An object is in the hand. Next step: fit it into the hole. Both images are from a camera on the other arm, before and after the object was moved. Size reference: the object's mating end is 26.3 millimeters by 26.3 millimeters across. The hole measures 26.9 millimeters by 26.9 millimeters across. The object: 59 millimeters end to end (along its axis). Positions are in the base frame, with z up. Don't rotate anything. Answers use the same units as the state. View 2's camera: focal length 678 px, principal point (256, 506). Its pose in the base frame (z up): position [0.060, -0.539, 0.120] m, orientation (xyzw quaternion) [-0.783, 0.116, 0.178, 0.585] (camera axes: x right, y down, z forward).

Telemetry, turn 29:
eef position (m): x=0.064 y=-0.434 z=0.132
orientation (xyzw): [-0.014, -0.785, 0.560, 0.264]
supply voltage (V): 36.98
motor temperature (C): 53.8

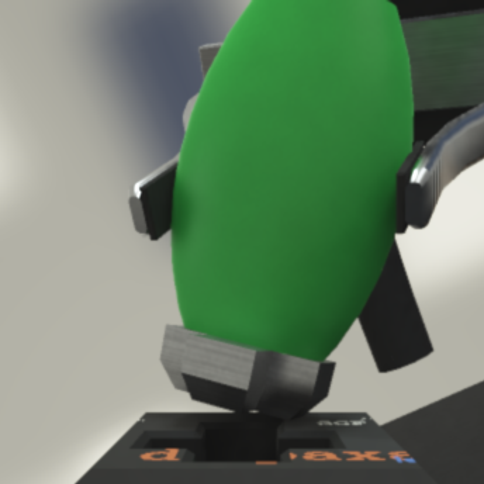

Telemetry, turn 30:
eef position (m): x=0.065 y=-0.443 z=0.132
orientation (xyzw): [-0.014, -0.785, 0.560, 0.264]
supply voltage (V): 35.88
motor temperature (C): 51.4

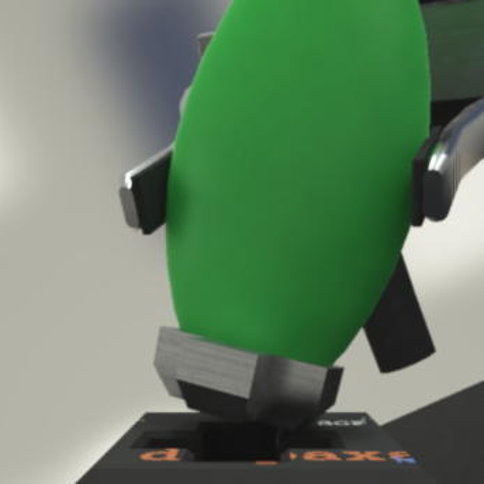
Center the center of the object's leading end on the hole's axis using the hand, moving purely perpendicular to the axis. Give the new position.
x=0.065 y=-0.453 z=0.132
